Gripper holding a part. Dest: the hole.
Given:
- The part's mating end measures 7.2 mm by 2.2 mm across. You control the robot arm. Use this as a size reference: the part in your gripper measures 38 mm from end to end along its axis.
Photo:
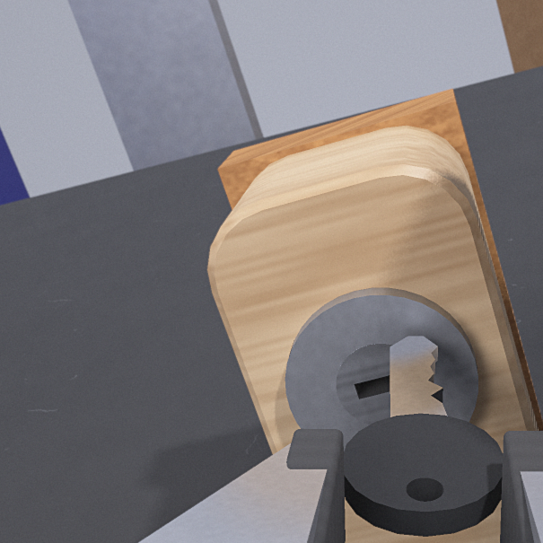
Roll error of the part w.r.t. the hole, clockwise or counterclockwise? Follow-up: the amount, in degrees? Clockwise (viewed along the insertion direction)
Clockwise, 16°
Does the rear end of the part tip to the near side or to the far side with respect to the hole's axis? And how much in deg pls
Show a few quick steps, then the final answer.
If it were straight, the part would be seen about 24° from end-on
It's seen about 29° from end-on
Its rear end leans 29 - 24 = 5° to the far side, so its tip points to the near side
=> Far side, 5°
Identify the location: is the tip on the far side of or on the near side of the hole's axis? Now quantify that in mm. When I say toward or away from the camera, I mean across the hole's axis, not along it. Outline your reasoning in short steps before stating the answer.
Tip at (415, 343), hole at (381, 385)
Gap along the axis ≈ 1.5 mm
Pushed straight in, it lands at (415, 338)
Its miss has a component of 48.4 px to the near side
Scale that way ≈ 6.34 px/mm
Offset = 48.4 / 6.34 = 7.6 mm
=> Near side, 7.6 mm
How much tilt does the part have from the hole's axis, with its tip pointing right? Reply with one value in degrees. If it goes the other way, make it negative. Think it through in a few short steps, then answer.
Tip at (415, 343)
30 mm back along its center line: (423, 474)
If it were straight, that would be at (413, 454)
The difference has a component of 10.8 px right
At about 9.03 px/mm, that's 10.8 / 9.03 = 1.2 mm
Its rear end leans asin(1.2 / 30) = 2° that way, so its tip points left
=> -2
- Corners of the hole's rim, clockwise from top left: (354, 384), (404, 371), (409, 386), (359, 399)
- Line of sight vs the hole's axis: 27°
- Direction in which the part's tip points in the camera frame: [-0.01, -0.39, 0.92]
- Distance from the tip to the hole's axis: 8.9 mm
